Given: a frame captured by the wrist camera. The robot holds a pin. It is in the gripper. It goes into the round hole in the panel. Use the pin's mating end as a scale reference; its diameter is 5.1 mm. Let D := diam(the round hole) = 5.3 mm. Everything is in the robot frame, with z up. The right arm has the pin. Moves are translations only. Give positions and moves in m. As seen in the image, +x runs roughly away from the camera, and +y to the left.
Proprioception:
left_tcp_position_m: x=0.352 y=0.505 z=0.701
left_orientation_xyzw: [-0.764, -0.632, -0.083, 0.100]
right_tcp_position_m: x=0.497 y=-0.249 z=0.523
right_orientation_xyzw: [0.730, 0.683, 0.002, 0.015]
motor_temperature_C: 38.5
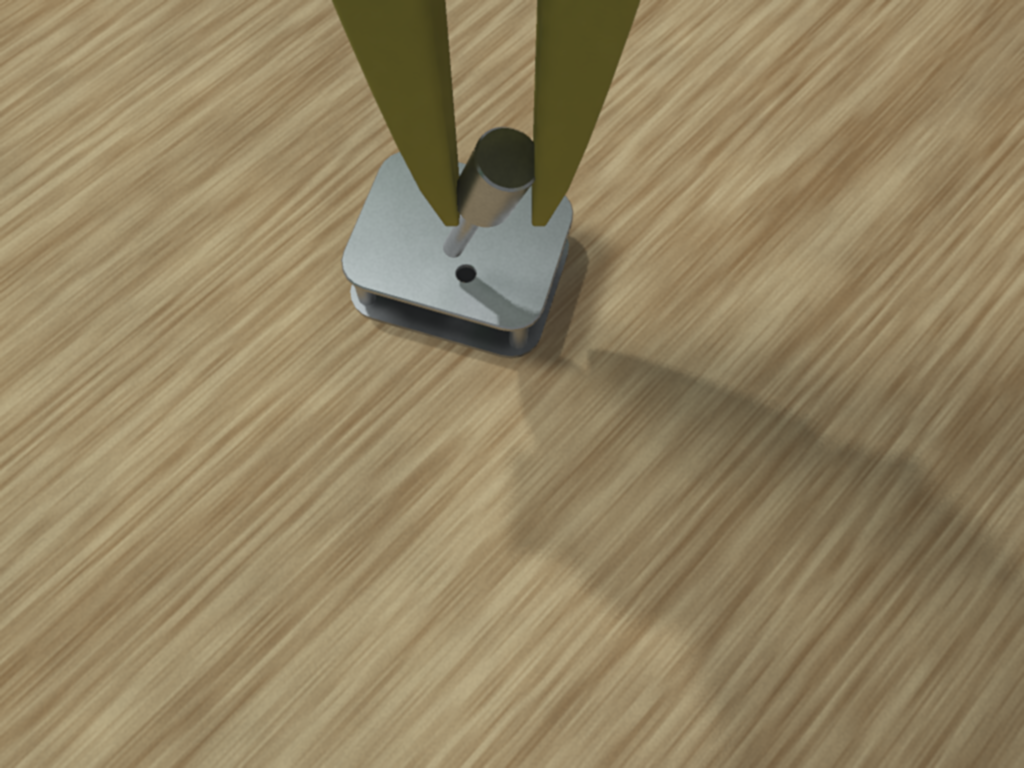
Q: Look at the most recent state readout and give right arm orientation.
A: [0.730, 0.683, 0.002, 0.015]

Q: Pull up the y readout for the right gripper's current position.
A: -0.249

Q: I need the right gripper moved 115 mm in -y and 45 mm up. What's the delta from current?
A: x=0.000 y=-0.115 z=0.045

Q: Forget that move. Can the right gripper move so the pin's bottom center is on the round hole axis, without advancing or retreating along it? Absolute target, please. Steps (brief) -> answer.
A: Now at x=0.497 y=-0.249 z=0.523
Move by x=0.000 y=-0.003 z=0.000
x: 0.497 + 0.000 = 0.497
y: -0.249 - 0.003 = -0.252
z: 0.523 + 0.000 = 0.523
So: x=0.497 y=-0.252 z=0.523
